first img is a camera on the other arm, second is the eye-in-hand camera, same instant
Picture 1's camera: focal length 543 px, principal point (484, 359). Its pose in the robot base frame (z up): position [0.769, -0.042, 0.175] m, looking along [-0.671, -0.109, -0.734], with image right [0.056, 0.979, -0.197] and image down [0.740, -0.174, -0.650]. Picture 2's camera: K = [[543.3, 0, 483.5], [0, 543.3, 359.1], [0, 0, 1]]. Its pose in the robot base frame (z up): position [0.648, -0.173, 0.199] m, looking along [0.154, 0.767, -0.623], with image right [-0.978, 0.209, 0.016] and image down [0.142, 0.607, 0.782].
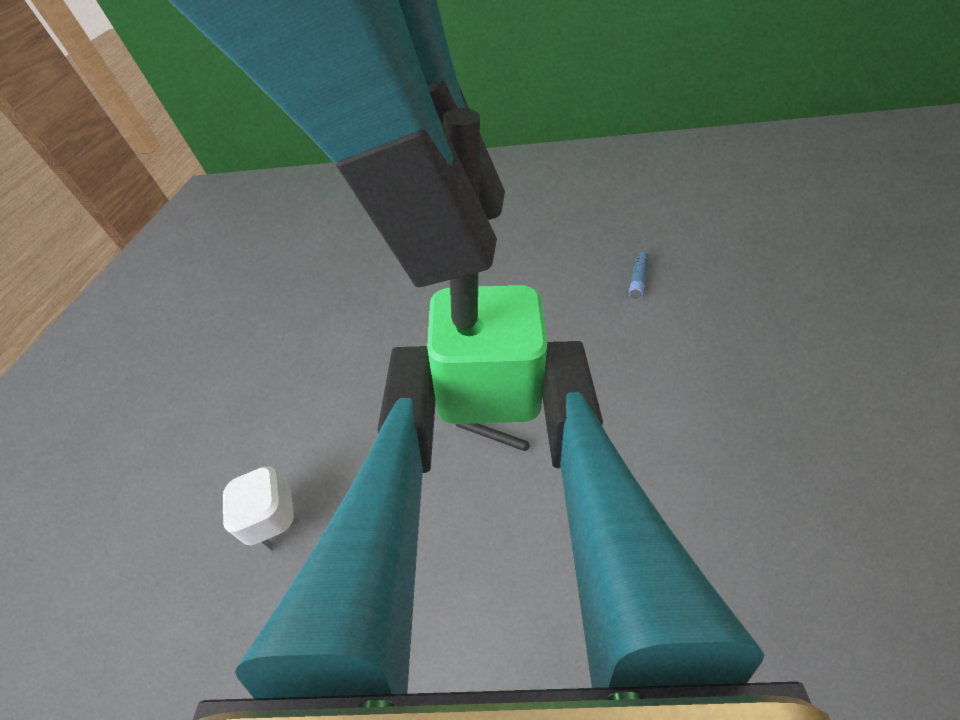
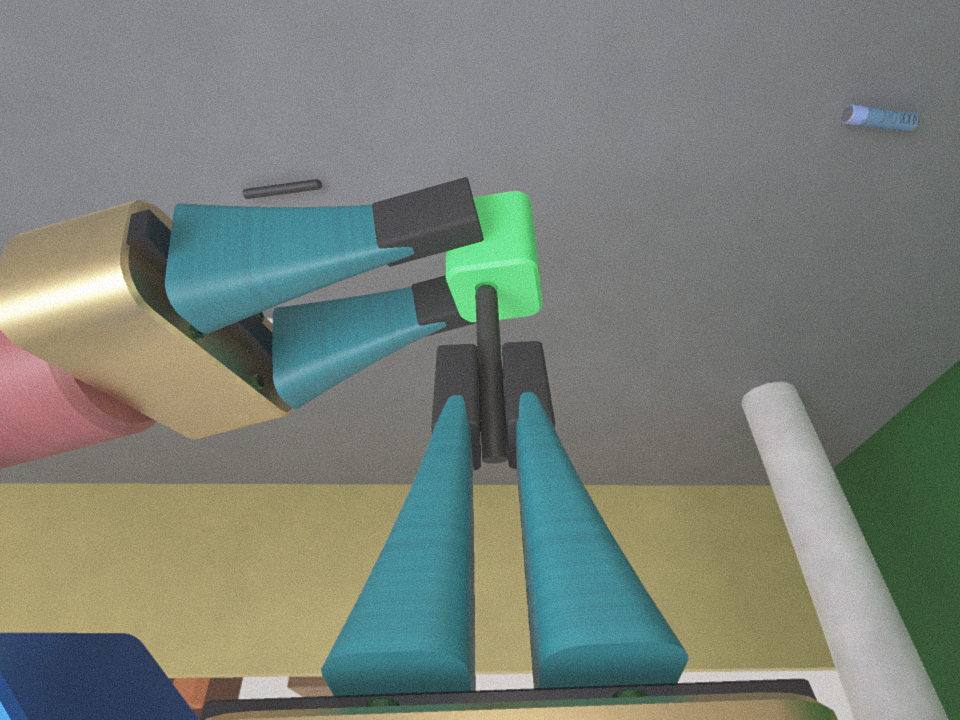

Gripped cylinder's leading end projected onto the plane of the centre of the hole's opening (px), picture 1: (464, 326)
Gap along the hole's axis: 0.2 mm
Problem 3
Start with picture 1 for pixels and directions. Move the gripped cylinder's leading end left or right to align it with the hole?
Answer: Right
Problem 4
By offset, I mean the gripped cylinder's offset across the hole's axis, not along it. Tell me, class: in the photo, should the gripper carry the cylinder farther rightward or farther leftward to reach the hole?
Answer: It should carry it farther rightward.
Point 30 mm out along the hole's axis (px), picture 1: (463, 227)
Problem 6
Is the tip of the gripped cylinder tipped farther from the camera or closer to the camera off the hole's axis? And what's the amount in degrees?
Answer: 0°
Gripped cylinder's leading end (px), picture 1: (464, 325)
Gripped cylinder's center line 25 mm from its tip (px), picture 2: (489, 360)
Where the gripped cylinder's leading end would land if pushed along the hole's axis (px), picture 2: (485, 285)
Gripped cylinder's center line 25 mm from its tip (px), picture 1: (463, 245)
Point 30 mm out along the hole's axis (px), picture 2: (490, 376)
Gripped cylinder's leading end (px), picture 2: (485, 286)
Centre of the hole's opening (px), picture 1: (469, 326)
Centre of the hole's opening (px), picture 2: (486, 288)
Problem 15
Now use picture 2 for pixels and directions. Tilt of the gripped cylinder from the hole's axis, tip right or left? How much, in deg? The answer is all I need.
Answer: 0°
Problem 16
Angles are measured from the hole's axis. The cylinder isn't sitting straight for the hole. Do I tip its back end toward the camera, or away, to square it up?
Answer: Toward
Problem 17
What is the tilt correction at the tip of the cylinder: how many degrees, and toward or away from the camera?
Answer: 2° away from the camera
